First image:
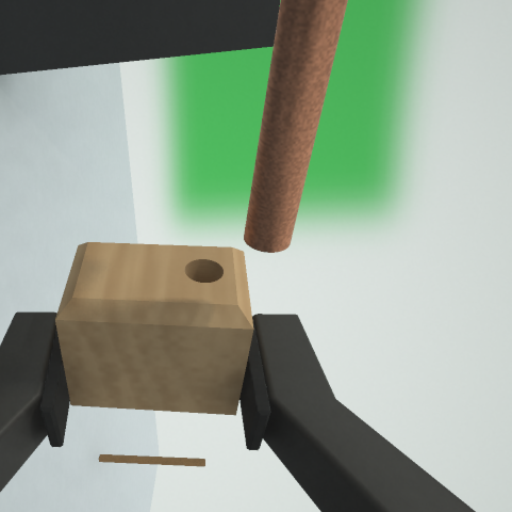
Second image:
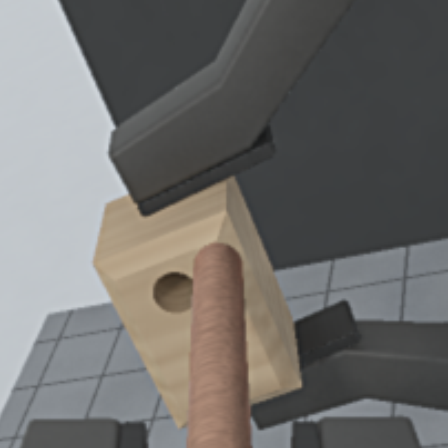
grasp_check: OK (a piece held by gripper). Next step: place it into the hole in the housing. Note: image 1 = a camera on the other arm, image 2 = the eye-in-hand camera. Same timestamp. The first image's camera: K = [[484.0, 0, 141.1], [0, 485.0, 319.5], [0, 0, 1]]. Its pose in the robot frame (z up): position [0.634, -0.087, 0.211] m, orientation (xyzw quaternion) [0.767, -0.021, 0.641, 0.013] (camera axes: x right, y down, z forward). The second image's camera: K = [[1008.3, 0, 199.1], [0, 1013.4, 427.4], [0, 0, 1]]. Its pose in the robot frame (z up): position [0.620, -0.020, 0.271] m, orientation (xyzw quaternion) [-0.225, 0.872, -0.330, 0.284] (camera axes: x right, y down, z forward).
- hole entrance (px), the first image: (204, 270)
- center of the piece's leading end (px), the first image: (266, 239)
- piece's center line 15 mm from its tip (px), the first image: (293, 103)
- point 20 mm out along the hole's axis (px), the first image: (217, 130)
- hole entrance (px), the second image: (175, 292)
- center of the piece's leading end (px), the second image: (218, 265)
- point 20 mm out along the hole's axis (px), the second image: (169, 380)
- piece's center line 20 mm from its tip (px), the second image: (218, 362)
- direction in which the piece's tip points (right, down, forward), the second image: [0.01, -0.57, 0.82]
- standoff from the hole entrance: 10.9 mm
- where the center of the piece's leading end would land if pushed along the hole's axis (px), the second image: (217, 224)
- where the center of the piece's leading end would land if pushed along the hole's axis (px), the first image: (253, 310)

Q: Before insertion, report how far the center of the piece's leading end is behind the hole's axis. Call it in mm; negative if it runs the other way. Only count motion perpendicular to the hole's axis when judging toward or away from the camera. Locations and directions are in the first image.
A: -7.2
